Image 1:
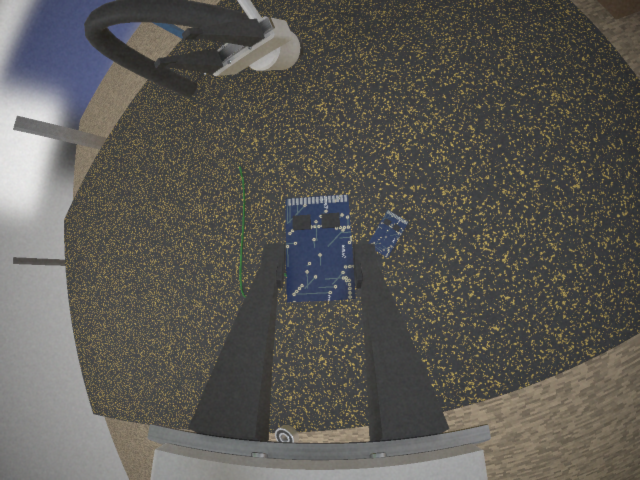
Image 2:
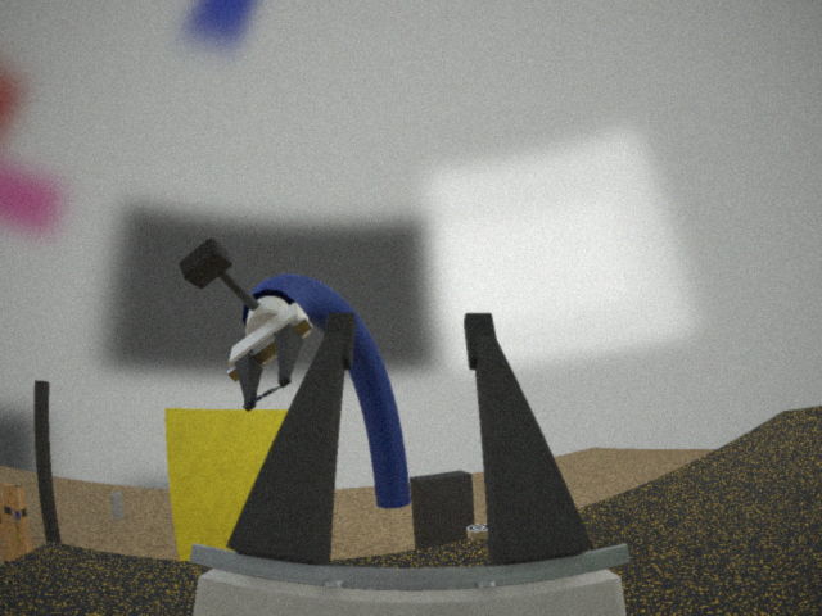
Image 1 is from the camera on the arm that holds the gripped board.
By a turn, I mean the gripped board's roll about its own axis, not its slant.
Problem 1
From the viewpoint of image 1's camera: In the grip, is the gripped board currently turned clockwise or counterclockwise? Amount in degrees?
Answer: 4 degrees counterclockwise
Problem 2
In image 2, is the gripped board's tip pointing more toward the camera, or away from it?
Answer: toward
